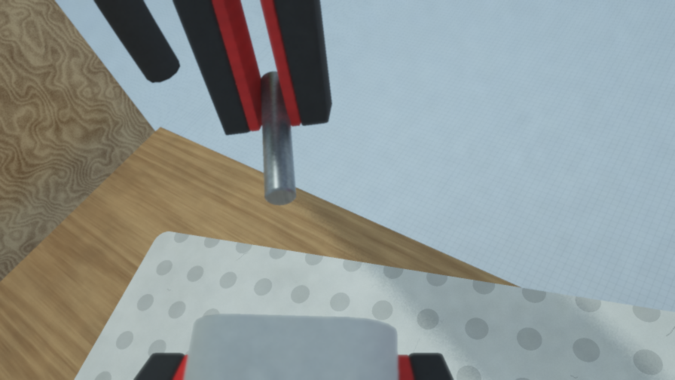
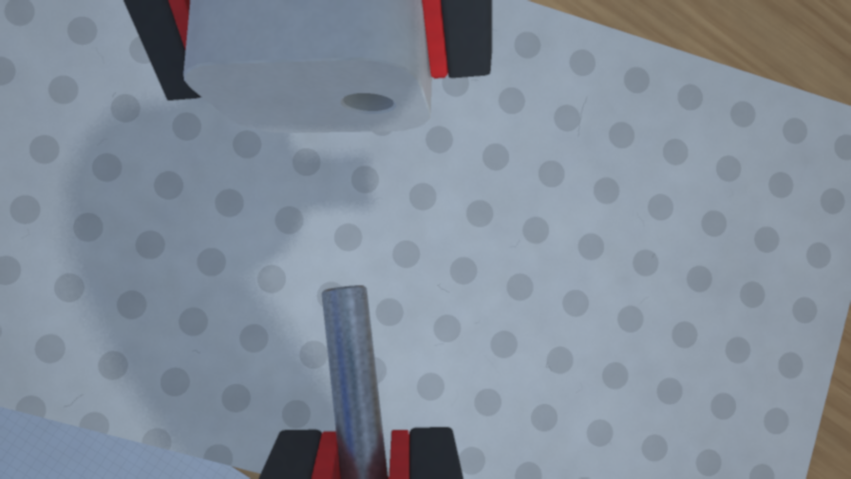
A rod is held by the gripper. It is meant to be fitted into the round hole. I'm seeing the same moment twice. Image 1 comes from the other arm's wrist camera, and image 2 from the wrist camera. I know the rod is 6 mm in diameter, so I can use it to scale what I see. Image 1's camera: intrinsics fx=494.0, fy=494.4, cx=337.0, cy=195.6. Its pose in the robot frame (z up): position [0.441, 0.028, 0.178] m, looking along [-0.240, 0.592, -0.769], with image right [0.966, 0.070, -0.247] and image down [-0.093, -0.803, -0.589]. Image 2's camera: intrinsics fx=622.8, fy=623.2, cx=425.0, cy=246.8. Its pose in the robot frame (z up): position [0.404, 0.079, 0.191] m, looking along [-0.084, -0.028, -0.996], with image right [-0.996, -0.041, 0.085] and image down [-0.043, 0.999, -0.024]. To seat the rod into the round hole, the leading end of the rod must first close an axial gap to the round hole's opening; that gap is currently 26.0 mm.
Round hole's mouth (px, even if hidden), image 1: [256, 337]
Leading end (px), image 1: [280, 197]
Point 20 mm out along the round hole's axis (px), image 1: [269, 229]
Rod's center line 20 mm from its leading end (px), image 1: [276, 118]
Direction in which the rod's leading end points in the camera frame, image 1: [0.11, 0.84, -0.54]
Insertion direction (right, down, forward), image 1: [-0.04, 0.87, -0.49]
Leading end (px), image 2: [343, 287]
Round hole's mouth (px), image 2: [368, 104]
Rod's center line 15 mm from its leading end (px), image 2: [356, 403]
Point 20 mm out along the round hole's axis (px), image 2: [361, 244]
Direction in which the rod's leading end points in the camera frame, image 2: [-0.12, -0.98, 0.12]
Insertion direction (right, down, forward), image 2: [0.03, -0.99, 0.15]
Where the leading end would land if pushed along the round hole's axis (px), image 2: [353, 100]
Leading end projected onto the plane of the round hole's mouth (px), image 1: [265, 335]
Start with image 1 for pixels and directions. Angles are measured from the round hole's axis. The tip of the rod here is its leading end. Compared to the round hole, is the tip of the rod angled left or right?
Right.
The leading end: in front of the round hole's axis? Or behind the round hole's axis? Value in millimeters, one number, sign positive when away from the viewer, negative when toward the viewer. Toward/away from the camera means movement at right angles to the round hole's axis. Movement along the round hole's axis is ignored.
-1.8
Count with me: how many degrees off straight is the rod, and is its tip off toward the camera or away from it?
4 degrees, toward the camera.
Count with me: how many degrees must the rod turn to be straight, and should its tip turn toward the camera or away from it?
4 degrees, away from the camera.
